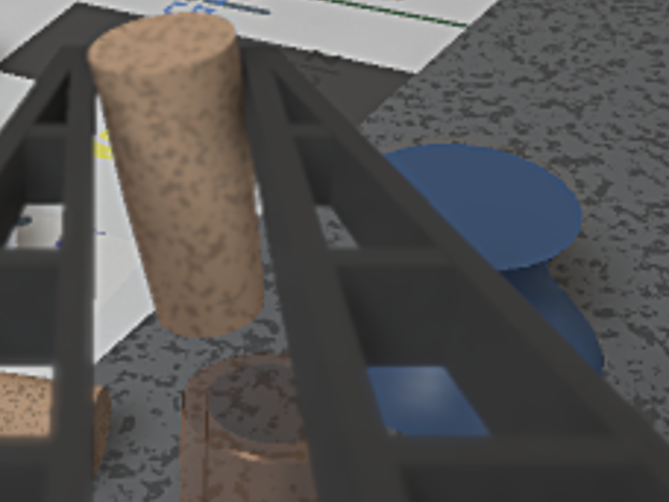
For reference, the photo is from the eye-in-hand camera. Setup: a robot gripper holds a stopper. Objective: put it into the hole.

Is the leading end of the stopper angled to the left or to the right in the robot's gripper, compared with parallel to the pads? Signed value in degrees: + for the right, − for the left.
+11

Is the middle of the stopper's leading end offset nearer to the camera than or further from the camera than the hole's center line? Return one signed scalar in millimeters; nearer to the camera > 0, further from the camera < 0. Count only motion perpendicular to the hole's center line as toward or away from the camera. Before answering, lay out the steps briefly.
Leading end at (210, 305), hole at (272, 402)
Gap along the axis ≈ 14.2 mm
Pushed straight in, it lands at (207, 409)
Its miss has a component of 11.1 px nearer to the camera
Scale that way ≈ 5.07 px/mm
Offset = 11.1 / 5.07 = 2.2 mm
So: +2.2

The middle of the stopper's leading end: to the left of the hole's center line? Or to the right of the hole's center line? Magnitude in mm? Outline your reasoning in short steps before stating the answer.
Leading end at (210, 305), hole at (272, 402)
Gap along the axis ≈ 14.2 mm
Pushed straight in, it lands at (207, 409)
Its miss has a component of 65.0 px to the left
Scale that way ≈ 8.48 px/mm
Offset = 65.0 / 8.48 = 7.7 mm
So: left, 7.7 mm

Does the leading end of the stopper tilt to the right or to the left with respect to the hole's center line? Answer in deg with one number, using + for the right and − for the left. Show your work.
Leading end at (210, 305)
30 mm back along its center line: (166, 69)
If it were straight, that would be at (218, 63)
The difference has a component of 50.6 px to the left
At about 9.36 px/mm, that's 50.6 / 9.36 = 5.4 mm
Its rear end leans asin(5.4 / 30) = 10° that way, so its leading end points to the right
So: +10

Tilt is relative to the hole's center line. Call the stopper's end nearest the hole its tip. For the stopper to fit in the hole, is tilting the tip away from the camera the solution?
No
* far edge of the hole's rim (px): (272, 364)
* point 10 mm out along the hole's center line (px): (276, 330)
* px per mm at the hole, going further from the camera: 5.0
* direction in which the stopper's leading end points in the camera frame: [0.18, 0.91, 0.37]
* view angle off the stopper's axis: 57°
